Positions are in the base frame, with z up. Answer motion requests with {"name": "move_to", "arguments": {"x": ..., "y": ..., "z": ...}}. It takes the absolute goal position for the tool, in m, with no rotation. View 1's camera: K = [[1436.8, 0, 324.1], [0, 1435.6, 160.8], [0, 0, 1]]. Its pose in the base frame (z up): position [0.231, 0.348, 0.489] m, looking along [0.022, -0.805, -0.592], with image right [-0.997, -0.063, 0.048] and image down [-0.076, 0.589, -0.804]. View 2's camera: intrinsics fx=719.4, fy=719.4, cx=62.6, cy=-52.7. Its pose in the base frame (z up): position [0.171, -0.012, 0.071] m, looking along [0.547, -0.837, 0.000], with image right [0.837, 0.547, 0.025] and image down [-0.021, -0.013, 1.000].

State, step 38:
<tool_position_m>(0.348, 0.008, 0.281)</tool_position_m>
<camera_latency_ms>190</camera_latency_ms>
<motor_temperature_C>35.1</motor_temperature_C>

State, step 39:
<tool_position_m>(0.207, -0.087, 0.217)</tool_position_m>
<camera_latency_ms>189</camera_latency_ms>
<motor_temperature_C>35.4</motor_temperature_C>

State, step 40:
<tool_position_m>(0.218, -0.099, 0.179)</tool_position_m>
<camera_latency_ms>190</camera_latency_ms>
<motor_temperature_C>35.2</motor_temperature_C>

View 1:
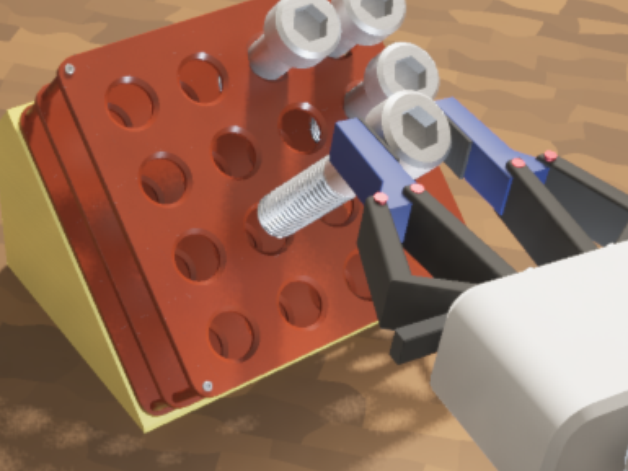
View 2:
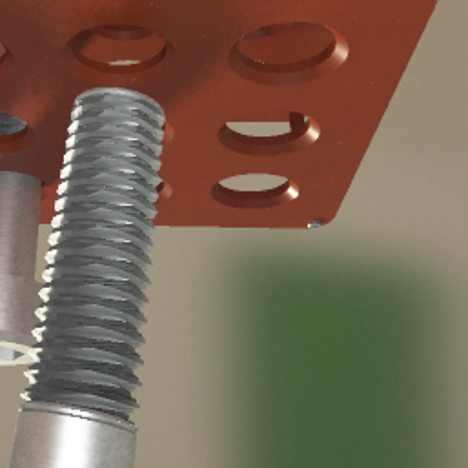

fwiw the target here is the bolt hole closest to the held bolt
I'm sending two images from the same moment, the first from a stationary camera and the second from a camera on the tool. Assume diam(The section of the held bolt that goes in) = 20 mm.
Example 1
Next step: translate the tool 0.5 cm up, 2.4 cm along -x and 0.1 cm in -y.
{"name": "move_to", "arguments": {"x": 0.194, "y": -0.100, "z": 0.184}}
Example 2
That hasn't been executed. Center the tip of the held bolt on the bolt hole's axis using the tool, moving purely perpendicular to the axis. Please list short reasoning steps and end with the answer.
Now at (0.218, -0.099, 0.179)
Move by (-0.001, 0.002, -0.002)
x: 0.218 - 0.001 = 0.217
y: -0.099 + 0.002 = -0.097
z: 0.179 - 0.002 = 0.177
So: {"name": "move_to", "arguments": {"x": 0.217, "y": -0.097, "z": 0.177}}
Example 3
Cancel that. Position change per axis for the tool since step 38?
(-0.130, -0.107, -0.102)
